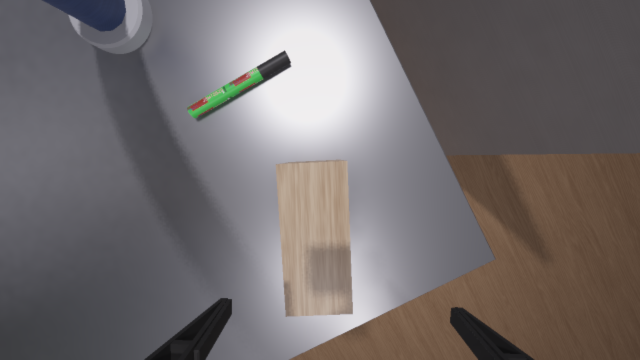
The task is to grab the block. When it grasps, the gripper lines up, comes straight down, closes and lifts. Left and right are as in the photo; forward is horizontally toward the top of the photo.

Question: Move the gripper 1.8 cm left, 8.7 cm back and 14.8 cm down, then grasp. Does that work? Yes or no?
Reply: No

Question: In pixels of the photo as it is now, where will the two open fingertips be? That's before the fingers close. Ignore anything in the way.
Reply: (269, 298) and (358, 302)

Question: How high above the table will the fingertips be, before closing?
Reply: 7.1 cm

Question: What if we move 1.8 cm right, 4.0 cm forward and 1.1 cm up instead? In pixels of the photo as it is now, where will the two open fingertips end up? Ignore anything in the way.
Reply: (265, 225) and (519, 234)

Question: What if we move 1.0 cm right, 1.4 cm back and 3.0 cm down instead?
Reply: (270, 296) and (438, 303)

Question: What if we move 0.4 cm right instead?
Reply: (242, 306) and (459, 314)
